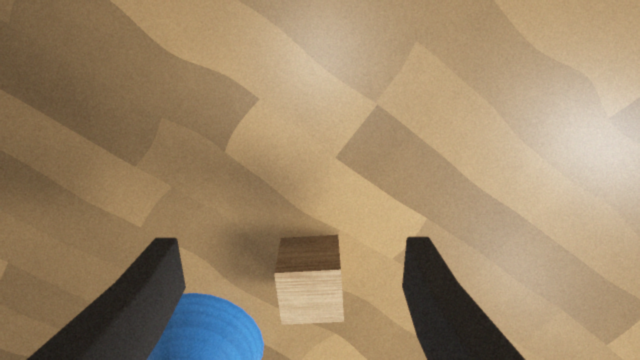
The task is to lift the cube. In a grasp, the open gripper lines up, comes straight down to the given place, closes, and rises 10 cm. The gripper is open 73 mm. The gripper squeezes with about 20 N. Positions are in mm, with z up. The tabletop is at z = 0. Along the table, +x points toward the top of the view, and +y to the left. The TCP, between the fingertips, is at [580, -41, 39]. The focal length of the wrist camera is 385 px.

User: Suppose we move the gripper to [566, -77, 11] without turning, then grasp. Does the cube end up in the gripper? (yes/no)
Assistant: no

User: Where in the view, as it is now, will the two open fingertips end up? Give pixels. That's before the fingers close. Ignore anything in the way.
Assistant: [297, 254] and [476, 253]

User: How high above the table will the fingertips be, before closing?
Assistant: 11 mm
